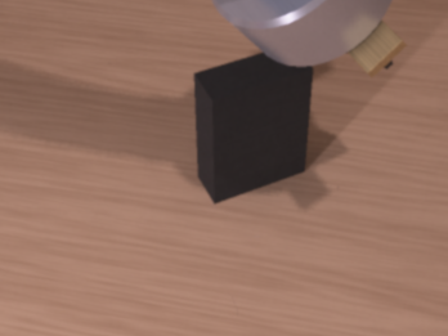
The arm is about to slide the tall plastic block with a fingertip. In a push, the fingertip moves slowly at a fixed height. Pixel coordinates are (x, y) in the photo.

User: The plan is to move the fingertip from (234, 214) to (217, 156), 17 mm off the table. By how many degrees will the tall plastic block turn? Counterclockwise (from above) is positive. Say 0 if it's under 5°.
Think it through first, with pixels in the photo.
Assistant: In the photo, it goes mostly up.
The center of mass is at (252, 125). Projected to the push's height, it's at (251, 157).
The push's line passes left of the center of mass.
Pushing up, left of the center of mass, turns it clockwise.
Answer: -39
